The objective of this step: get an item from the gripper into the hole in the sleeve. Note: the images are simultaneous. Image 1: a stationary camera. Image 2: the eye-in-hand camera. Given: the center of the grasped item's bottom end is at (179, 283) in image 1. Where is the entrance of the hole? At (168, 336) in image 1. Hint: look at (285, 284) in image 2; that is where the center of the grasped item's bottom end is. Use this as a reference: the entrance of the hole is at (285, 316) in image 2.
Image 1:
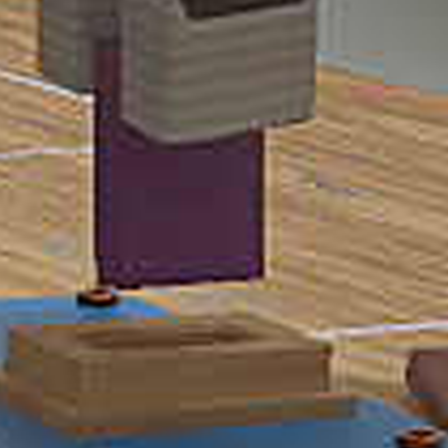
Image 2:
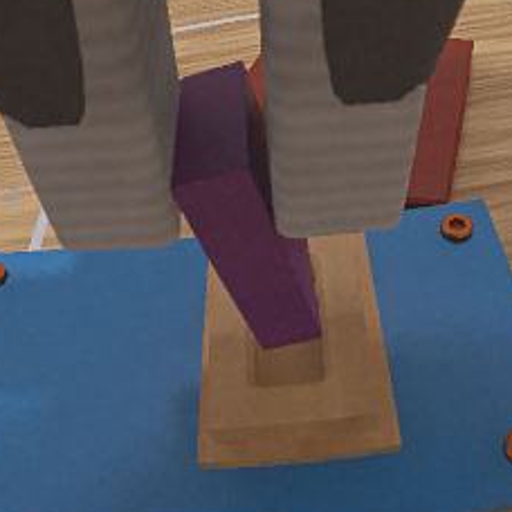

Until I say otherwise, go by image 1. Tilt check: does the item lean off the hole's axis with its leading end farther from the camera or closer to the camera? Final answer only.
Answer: closer

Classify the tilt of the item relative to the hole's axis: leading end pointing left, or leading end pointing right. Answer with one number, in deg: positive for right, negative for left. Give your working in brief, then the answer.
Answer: Leading end at (179, 283)
10 mm back along its center line: (179, 174)
If it were straight, that would be at (185, 176)
The difference has a component of 6.7 px left
At about 10.66 px/mm, that's 6.7 / 10.66 = 0.6 mm
Its rear end leans asin(0.6 / 10) = 3° that way, so its leading end points right
Answer: 3

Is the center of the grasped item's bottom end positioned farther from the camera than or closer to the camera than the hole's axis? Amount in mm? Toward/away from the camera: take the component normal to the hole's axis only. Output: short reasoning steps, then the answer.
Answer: Image 1: leading end at (179, 283), hole at (168, 336)
Image 2: leading end at (285, 284), hole at (285, 316)
Let g be the gap along the axis, d the offset away from image 1's camera, and s the offset to the right in image 1
s ≈ 0.8 mm
In image 1 it looks 5.0 mm out along the axis: 0.98 g + 0.2 d = 5.0
In image 2 it looks 0.8 mm across the axis (right is positive): -0.8 d + 0.6 s = 0.8
Solving: g = 5.2 mm, d = -0.4 mm
Answer: 0.4 mm closer

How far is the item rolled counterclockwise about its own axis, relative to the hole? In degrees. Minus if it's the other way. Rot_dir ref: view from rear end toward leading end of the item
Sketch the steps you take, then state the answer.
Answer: Across its leading end, its midline runs from (109, 288) to (249, 277)
Matched to the hole, that would run from (107, 288) to (251, 278)
So it's rolled about 3° counterclockwise
Answer: 3

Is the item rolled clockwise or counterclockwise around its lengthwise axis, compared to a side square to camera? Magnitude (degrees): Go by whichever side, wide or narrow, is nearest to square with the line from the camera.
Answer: 30 degrees counterclockwise

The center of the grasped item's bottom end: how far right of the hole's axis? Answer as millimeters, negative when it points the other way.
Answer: 0.8

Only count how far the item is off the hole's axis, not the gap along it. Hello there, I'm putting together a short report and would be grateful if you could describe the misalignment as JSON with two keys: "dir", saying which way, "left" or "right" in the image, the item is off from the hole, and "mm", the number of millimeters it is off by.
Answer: {"dir": "right", "mm": 0.8}
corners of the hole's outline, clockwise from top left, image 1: (72, 334), (227, 323), (263, 339), (106, 350)
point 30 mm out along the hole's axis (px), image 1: (185, 12)
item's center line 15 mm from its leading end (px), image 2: (239, 183)
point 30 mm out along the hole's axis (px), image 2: (230, 90)
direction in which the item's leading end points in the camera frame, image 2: [0.26, 0.78, 0.57]
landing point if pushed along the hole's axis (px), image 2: (292, 311)
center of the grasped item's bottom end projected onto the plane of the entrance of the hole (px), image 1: (176, 338)

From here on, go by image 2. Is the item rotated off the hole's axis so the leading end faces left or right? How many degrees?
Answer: 7 degrees right

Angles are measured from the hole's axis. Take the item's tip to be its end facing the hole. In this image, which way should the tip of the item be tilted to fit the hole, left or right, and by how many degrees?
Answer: Left, 7 degrees
